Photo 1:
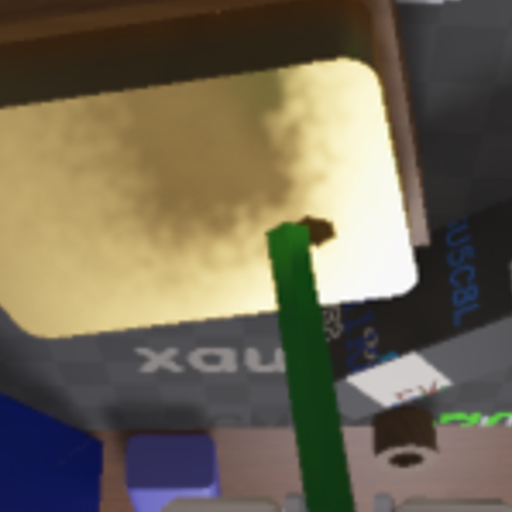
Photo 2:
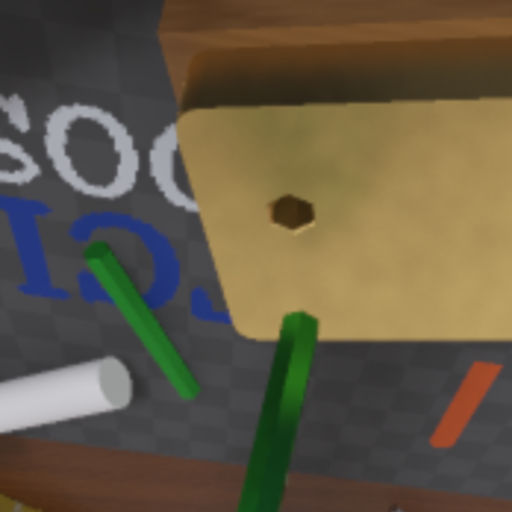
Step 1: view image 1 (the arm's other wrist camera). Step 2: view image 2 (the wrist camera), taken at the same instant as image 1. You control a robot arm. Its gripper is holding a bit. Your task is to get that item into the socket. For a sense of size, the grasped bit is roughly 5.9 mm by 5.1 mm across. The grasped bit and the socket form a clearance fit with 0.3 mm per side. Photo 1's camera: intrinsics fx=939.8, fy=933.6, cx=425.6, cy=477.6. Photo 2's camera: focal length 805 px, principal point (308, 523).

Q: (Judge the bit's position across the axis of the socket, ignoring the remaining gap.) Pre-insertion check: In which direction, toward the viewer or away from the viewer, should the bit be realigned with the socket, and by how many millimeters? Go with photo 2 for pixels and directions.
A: Toward the viewer, 10.8 mm

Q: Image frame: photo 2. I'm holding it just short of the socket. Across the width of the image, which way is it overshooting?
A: To the right.

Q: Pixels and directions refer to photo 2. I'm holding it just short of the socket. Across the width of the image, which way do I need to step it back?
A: To the left.

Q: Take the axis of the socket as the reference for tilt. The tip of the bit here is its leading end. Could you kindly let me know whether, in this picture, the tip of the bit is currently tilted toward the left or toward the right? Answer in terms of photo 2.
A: The tip is tilted toward the right.
